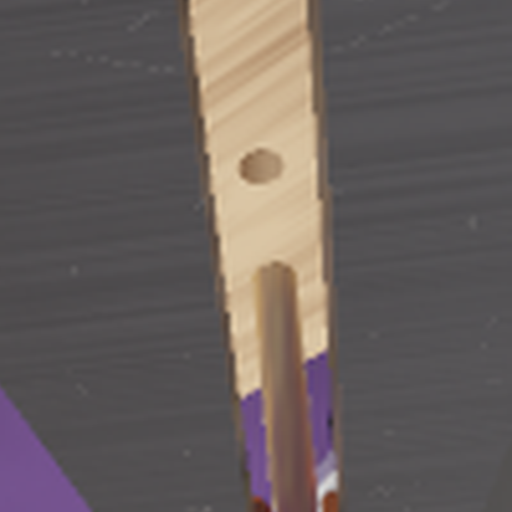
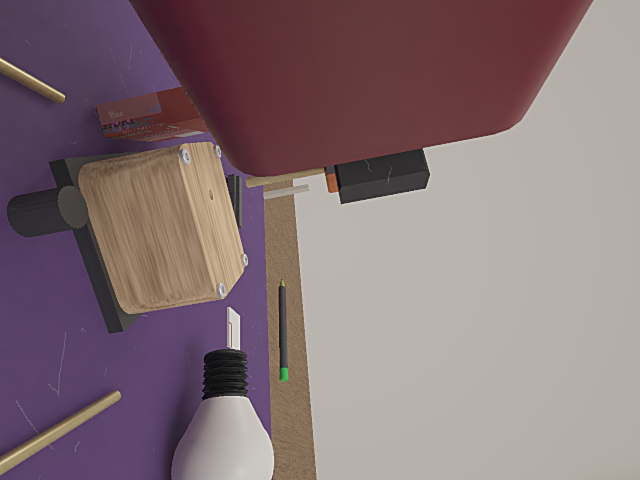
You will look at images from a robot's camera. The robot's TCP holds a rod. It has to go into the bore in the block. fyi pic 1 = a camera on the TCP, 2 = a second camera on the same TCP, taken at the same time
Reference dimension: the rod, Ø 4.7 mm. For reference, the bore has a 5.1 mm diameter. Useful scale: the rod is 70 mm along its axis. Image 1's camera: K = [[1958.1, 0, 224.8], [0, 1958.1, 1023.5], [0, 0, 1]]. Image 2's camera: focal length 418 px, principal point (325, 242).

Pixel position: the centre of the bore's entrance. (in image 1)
(260, 167)
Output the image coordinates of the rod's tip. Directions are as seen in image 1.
(274, 277)
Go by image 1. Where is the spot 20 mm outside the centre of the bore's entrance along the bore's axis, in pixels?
(269, 309)
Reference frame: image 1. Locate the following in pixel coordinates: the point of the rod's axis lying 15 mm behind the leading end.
(285, 396)
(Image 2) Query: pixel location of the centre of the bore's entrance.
(211, 194)
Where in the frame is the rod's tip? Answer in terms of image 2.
(246, 182)
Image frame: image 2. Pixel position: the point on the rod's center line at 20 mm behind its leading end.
(289, 174)
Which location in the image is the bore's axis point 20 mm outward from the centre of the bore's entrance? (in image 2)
(251, 186)
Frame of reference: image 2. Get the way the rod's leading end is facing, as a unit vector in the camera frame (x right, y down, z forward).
[-0.98, 0.18, 0.03]
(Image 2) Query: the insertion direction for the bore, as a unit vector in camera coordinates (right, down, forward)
[-0.98, 0.17, 0.09]
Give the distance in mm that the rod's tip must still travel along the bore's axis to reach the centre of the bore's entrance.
18.7 mm
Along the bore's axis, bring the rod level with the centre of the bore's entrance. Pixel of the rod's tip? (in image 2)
(208, 190)
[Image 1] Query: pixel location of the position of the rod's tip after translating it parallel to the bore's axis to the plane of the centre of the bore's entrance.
(265, 143)
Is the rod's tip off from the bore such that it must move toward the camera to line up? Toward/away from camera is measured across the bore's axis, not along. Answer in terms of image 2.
no
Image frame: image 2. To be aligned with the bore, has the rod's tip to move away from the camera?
yes
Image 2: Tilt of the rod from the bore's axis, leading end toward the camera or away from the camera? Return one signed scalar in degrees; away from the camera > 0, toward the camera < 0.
-3
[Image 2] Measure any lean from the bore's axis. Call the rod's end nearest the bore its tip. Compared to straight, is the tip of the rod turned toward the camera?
Yes
